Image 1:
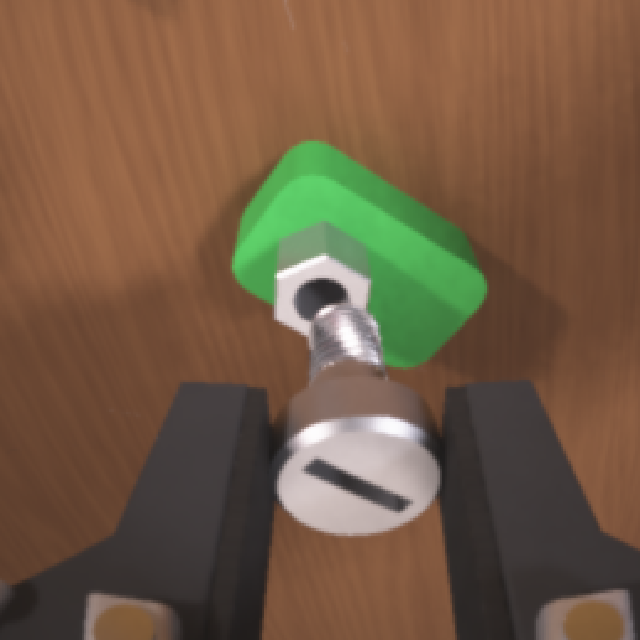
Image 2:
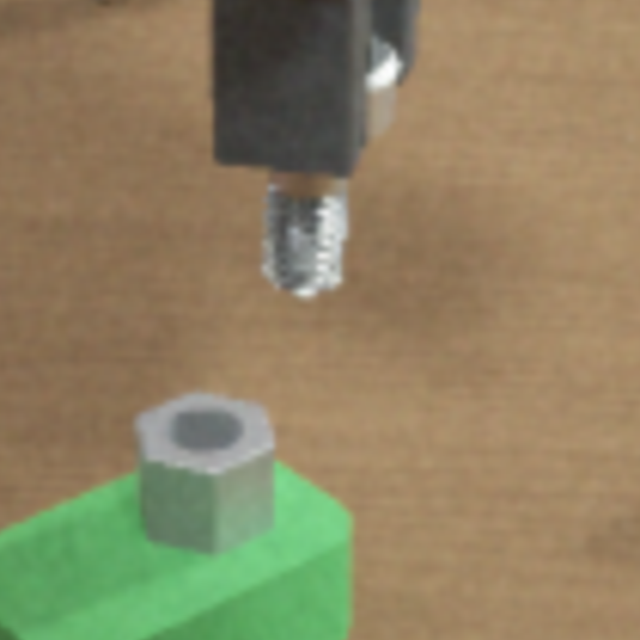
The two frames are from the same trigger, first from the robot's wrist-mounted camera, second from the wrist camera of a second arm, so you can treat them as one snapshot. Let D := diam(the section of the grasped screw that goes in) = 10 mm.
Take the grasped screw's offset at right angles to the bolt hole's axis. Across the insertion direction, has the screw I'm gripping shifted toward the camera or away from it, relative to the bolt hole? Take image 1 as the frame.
It has shifted toward the camera.
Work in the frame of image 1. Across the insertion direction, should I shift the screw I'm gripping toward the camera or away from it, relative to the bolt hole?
I should shift it away from the camera.
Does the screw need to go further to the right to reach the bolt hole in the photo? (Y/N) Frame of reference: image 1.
N
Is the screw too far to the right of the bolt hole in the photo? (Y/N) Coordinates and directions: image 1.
Y
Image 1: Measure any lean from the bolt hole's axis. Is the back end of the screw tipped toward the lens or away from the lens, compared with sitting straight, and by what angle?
Toward the lens, 3.5°
